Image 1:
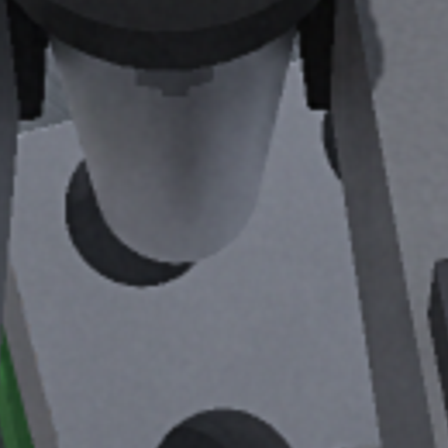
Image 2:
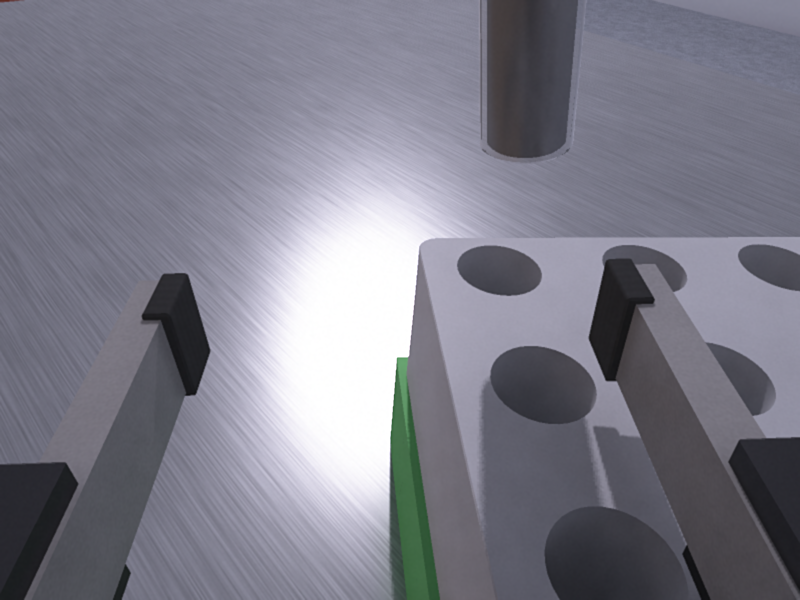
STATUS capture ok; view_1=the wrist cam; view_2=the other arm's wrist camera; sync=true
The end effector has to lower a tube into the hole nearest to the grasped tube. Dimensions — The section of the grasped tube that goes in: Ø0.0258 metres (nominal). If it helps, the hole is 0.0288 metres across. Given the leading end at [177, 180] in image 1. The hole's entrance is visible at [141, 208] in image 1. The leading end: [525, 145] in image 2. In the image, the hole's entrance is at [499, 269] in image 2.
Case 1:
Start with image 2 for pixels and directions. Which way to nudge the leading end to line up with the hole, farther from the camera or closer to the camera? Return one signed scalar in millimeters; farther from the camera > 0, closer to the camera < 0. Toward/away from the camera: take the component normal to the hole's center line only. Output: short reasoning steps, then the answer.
Image 2: leading end at [525, 145], hole at [499, 269]
Image 1: leading end at [177, 180], hole at [141, 208]
Let g be the gap along the axis, d the offset away from image 2's camera, and s the offset to the right in image 2
s ≈ 0.2 mm
In image 2 it looks 35.8 mm out along the axis: 0.82 g + 0.57 d = 35.8
In image 1 it looks 6.7 mm out along the axis: 0.22 g + 0.85 d + 0.48 s = 6.7
Solving: g = 46.7 mm, d = -4.3 mm
Answer: 4.3
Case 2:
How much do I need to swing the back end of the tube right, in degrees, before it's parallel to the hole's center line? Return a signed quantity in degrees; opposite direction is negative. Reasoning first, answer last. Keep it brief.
Leading end at [525, 145]
30 mm back along its center line: [530, 33]
If it were straight, that would be at [548, 34]
The difference has a component of 18.1 px left
At about 4.0 px/mm, that's 18.1 / 4.0 = 4.5 mm
Its back end leans asin(4.5 / 30) = 9° that way, so its leading end points right
Answer: 9
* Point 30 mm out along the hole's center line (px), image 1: [163, 174]
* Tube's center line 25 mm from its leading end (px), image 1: [176, 145]
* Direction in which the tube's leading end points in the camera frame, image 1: [0.01, 0.38, 0.93]
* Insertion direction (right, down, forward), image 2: [-0.06, 0.78, 0.63]
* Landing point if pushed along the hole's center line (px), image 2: [498, 276]
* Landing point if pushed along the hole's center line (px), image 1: [141, 232]
